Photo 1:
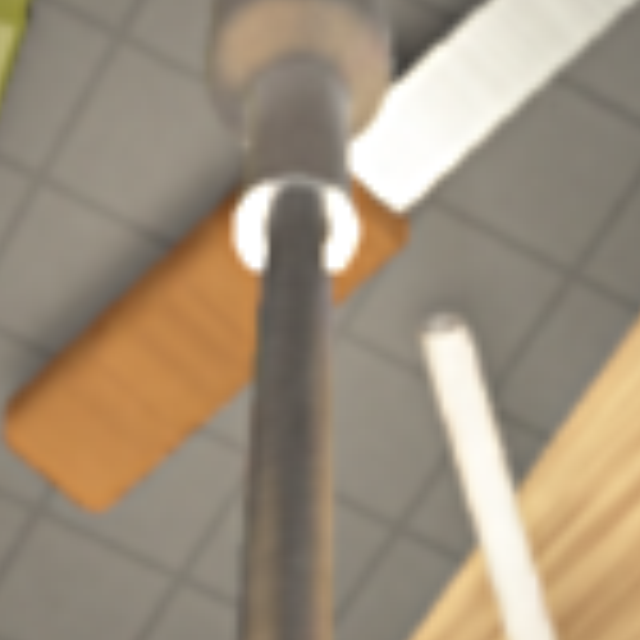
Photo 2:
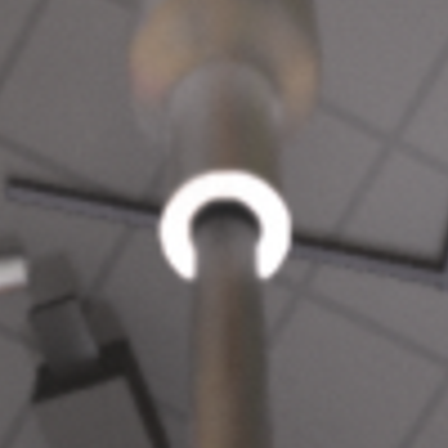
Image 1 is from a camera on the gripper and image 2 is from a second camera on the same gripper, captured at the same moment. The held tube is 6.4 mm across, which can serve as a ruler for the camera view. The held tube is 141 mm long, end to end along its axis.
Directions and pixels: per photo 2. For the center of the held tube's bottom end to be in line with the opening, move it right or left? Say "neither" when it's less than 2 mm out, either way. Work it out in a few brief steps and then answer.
Tip at (225, 250), opening at (225, 231)
Gap along the axis ≈ 0.2 mm
Pushed straight in, it lands at (225, 249)
Its miss has a component of 0.5 px left
Scale that way ≈ 11.18 px/mm
Offset = 0.5 / 11.18 = 0.0 mm
So: neither

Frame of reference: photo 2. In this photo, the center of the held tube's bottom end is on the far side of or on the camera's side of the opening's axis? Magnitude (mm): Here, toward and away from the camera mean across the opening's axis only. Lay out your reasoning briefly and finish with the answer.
Photo 2: tip at (225, 250), opening at (225, 231)
Photo 1: tip at (297, 214), opening at (296, 230)
Let g be the gap along the axis, d the offset away from photo 2's camera, and s the offset to the right in photo 2
s ≈ 0.0 mm
In photo 2 it looks 1.7 mm out along the axis: 0.39 g + 0.92 d = 1.7
In photo 1 it looks -1.5 mm out along the axis: 0.41 g - 0.91 d + 0.01 s = -1.5
Solving: g = 0.2 mm, d = 1.8 mm
So: far side, 1.8 mm
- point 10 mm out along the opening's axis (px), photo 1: (296, 275)
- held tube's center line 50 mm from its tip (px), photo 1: (289, 490)
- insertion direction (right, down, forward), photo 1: [0.02, -0.40, 0.92]
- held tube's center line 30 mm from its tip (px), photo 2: (229, 405)
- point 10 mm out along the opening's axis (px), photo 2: (226, 277)
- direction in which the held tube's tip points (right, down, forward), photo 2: [-0.03, -0.39, 0.92]
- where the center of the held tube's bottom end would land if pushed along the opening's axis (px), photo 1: (297, 213)
